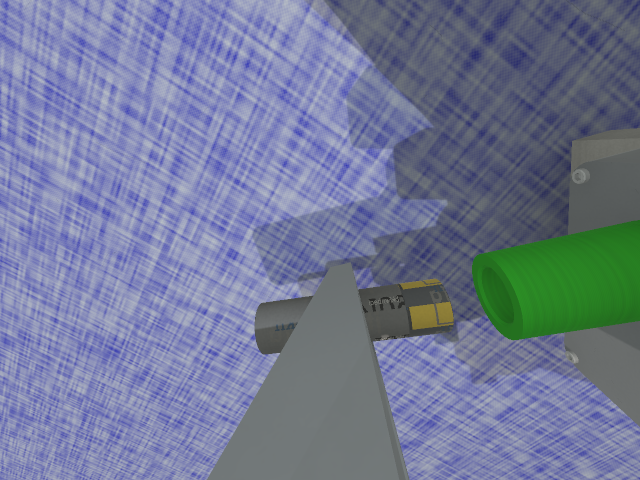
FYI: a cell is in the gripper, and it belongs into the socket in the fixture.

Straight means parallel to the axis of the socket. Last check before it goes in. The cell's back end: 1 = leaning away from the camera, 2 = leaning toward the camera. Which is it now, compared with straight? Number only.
2

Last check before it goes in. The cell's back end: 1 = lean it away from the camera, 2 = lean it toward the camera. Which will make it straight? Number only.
1

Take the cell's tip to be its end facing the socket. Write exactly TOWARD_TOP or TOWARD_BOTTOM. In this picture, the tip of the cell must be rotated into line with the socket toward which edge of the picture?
TOWARD_TOP
